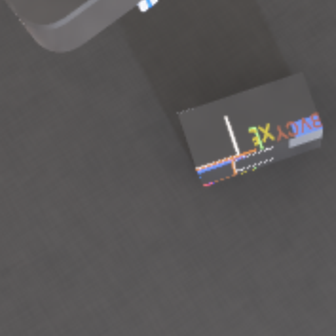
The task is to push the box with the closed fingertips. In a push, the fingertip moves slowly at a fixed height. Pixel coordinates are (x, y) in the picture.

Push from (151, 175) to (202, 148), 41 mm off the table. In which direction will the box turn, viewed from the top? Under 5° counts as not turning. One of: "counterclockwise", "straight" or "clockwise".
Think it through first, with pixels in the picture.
In the picture, it goes mostly right.
The center of mass is at (251, 130). Projected to the push's height, it's at (250, 124).
The push's line passes through the center of mass.
Pushing right, through the center of mass, slides it with almost no turn.
Answer: straight
